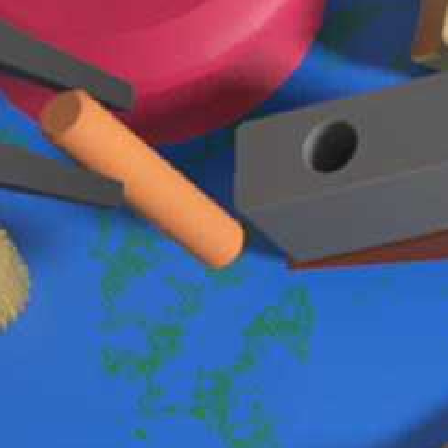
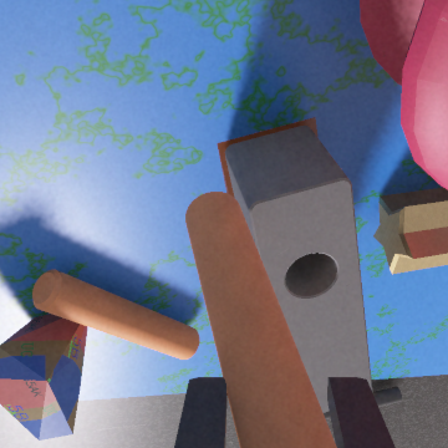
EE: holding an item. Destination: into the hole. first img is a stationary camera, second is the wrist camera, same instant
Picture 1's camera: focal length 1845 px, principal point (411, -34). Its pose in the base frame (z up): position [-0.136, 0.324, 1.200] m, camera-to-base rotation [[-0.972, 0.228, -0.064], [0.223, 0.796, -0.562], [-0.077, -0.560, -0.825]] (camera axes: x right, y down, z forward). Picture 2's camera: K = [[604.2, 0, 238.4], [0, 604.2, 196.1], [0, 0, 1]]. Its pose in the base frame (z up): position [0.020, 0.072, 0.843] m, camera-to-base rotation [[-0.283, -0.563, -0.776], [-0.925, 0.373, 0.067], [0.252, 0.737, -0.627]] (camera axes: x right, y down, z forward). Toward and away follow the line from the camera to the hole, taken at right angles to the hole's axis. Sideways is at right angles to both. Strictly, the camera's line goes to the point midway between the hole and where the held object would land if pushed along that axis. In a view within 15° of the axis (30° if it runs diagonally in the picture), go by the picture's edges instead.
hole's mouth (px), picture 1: (330, 146)
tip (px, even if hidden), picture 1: (221, 245)
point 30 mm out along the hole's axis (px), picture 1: (281, 97)
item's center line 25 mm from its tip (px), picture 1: (176, 208)
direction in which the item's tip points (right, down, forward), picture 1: [0.39, 0.51, 0.77]
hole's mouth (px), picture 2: (311, 276)
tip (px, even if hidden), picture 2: (212, 212)
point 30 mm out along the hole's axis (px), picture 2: (348, 349)
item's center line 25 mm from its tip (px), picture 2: (231, 271)
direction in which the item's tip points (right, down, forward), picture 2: [-0.20, -0.50, 0.84]
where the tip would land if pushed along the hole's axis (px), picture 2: (210, 208)
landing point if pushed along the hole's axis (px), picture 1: (225, 248)
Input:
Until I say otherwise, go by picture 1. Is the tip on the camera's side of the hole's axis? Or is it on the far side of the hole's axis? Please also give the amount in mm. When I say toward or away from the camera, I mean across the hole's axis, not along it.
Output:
far side, 3.1 mm
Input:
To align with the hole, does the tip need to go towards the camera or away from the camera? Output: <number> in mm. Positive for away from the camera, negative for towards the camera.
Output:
-3.1
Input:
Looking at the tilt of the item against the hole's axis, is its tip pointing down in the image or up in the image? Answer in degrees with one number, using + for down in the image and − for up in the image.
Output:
0
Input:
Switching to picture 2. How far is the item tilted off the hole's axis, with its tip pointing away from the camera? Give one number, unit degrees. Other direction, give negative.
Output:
0
